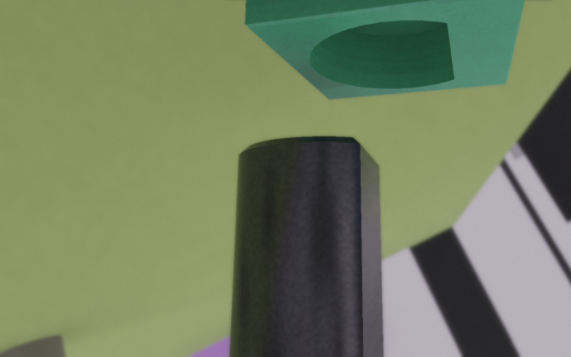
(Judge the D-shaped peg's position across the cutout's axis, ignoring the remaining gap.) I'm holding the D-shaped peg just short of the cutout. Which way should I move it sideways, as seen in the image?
Right.
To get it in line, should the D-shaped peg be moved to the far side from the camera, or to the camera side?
To the camera side, 9 mm.
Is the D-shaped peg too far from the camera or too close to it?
Too far from the camera, by 9 mm.
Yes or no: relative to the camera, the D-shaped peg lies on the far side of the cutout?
Yes
